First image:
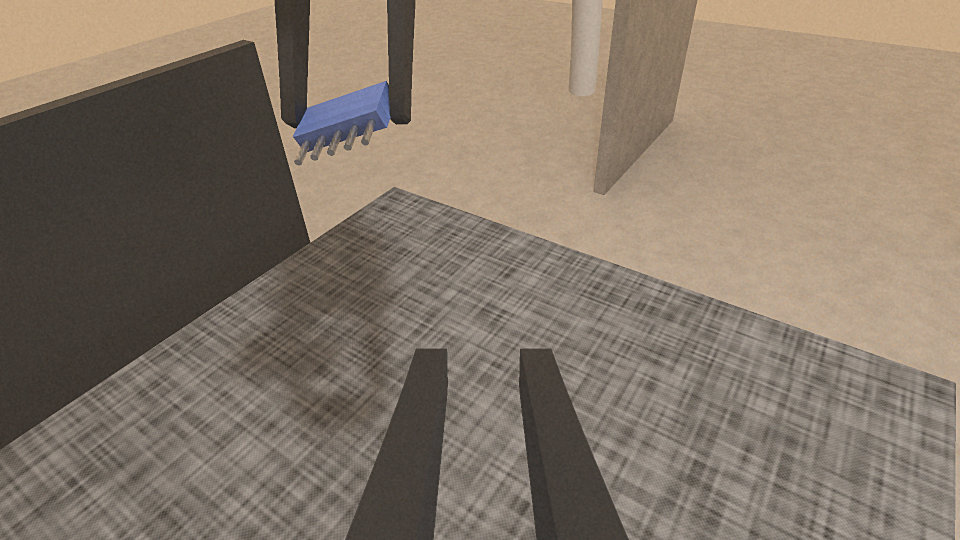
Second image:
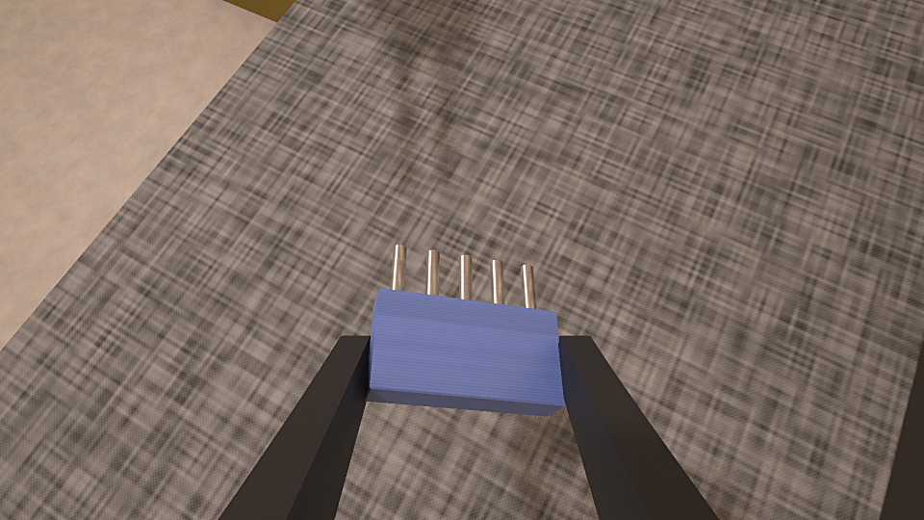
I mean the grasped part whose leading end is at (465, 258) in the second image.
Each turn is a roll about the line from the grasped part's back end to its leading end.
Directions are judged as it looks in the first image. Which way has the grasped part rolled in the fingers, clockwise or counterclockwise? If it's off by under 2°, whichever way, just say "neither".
Counterclockwise
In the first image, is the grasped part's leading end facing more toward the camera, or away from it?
Toward
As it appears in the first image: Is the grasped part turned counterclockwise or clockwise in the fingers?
Counterclockwise
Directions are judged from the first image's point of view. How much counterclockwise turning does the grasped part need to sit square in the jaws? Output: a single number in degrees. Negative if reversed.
-16
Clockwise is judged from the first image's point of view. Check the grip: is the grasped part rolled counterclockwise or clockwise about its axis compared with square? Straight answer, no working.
Counterclockwise
